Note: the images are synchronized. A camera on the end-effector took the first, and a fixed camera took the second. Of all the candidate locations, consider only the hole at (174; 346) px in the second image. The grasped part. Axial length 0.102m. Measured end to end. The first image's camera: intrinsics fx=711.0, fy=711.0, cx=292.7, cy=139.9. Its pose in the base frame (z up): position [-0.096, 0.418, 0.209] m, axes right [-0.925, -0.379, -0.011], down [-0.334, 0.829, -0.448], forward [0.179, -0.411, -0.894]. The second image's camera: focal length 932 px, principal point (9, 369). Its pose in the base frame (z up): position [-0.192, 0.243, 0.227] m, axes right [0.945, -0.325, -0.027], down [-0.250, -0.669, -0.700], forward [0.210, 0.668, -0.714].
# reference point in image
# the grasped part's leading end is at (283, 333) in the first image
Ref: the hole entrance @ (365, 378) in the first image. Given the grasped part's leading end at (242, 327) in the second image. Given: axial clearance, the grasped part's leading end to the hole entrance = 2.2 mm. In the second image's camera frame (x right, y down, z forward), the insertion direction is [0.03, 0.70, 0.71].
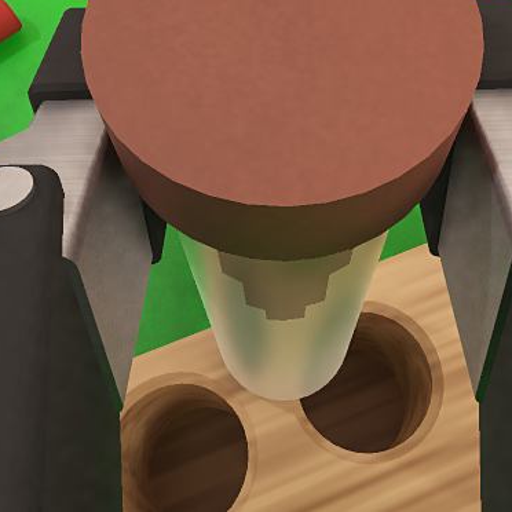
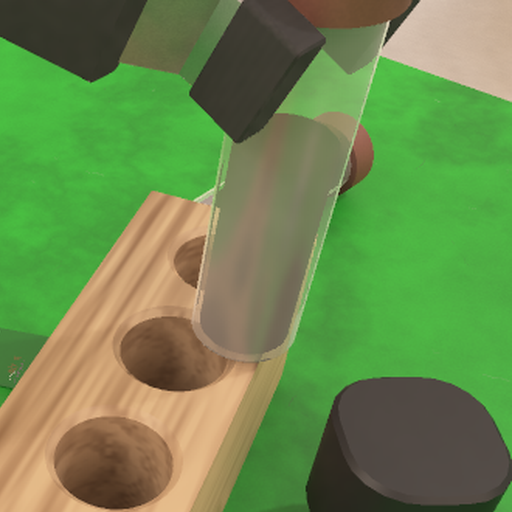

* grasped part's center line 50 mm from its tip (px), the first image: (283, 248)
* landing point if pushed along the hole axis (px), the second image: (241, 333)
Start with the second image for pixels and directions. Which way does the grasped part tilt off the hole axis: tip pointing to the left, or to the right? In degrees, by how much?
left, 1°
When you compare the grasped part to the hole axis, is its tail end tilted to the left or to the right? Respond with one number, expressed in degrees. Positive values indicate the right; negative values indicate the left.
1
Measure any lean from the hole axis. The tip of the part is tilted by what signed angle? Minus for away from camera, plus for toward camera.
-2°
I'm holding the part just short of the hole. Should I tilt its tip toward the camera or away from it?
Toward the camera.
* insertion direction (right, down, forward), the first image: [0.01, 0.45, 0.89]
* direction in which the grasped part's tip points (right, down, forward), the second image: [0.02, 0.67, 0.74]
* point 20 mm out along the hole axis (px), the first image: (374, 361)
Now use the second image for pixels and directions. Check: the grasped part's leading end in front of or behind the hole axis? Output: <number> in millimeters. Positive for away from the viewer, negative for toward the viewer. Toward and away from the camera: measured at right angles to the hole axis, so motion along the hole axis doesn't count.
9
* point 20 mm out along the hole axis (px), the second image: (182, 287)
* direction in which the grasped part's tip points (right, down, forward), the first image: [-0.01, 0.48, 0.88]
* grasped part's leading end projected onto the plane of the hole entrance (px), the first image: (283, 335)
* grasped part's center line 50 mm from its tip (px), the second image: (280, 166)
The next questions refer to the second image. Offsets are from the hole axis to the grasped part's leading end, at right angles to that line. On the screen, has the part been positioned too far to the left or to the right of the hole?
It has been positioned too far to the right.
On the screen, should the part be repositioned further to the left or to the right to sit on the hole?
It should be repositioned further to the left.
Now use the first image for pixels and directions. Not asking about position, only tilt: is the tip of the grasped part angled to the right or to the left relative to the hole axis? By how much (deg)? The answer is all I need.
left, 1°
